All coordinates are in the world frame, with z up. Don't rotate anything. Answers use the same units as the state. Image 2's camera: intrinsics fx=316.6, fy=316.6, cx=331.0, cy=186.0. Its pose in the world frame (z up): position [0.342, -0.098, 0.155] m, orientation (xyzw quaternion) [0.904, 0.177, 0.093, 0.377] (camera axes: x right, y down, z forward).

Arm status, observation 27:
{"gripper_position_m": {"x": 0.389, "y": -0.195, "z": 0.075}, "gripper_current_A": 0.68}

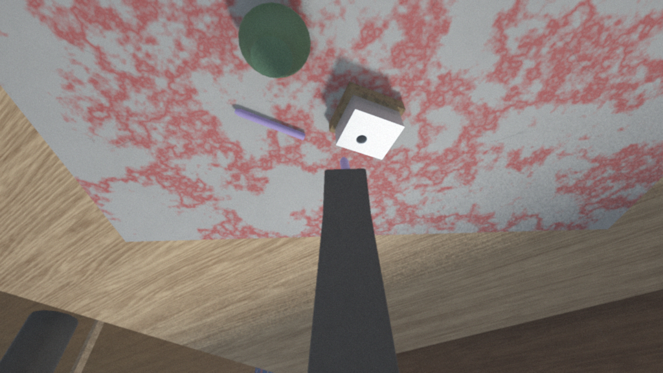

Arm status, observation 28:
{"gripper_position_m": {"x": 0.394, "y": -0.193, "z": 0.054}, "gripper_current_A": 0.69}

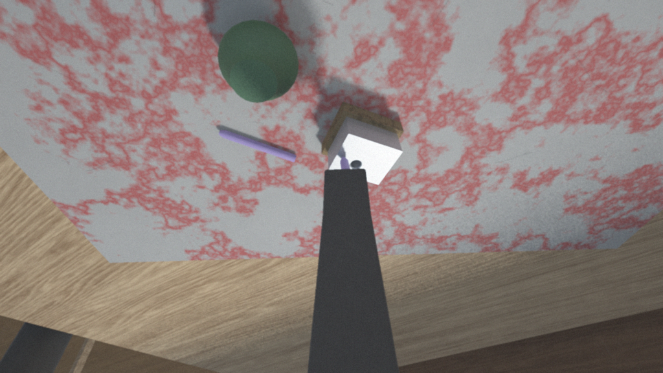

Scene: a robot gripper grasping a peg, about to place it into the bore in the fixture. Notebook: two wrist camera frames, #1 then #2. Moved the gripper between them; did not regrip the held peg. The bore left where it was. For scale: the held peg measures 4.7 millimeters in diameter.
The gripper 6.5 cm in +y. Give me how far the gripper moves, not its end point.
{"x": 0.000, "y": 0.065, "z": 0.000}

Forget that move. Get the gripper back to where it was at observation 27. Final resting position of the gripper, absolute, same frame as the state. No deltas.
{"x": 0.389, "y": -0.195, "z": 0.075}
